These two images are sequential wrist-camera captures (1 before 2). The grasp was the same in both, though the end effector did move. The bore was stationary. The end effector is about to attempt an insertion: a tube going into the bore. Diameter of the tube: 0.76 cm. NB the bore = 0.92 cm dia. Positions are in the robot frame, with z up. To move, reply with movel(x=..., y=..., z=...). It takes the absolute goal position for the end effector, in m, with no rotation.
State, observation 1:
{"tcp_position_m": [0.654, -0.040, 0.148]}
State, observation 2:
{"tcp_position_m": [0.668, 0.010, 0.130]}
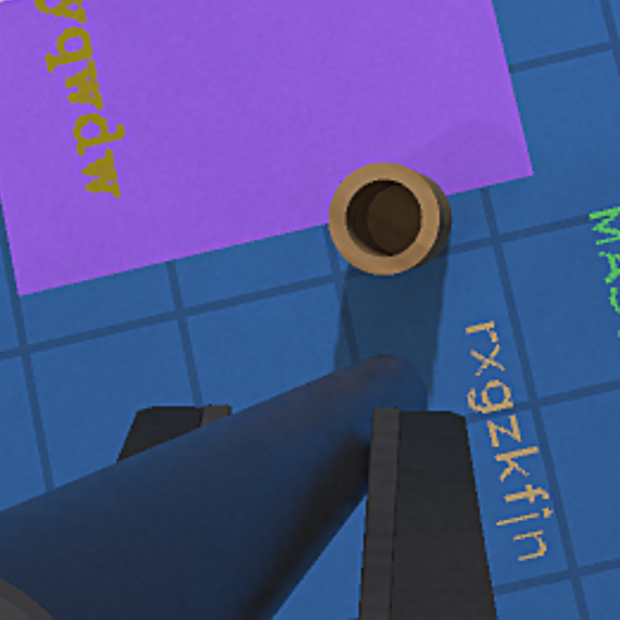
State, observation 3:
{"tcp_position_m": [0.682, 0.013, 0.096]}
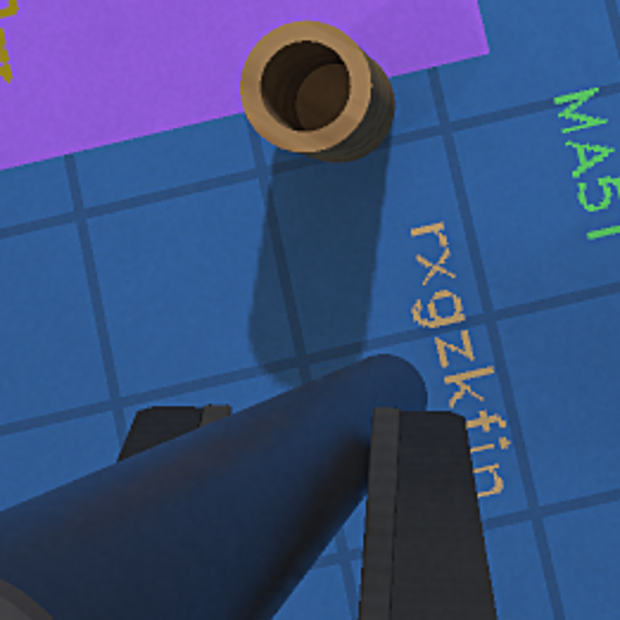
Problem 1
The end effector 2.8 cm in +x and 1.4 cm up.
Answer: movel(x=0.710, y=0.013, z=0.110)
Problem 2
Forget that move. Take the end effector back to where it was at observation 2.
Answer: movel(x=0.668, y=0.010, z=0.130)
